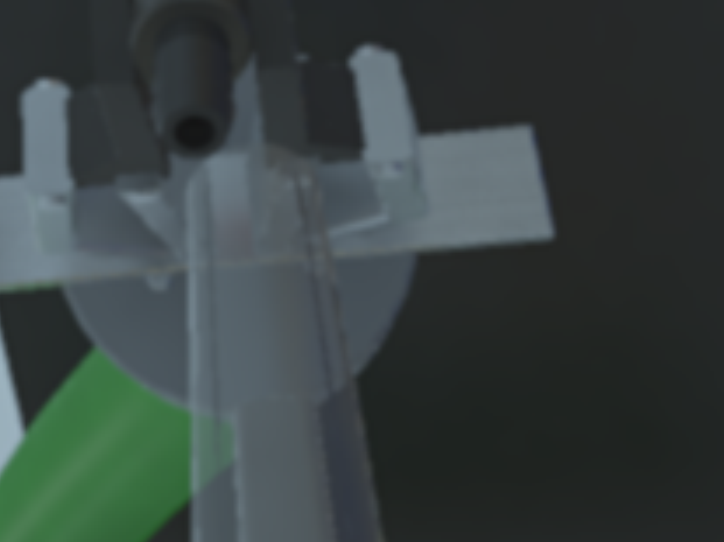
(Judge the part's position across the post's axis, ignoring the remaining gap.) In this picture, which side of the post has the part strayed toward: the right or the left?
It has strayed toward the right.
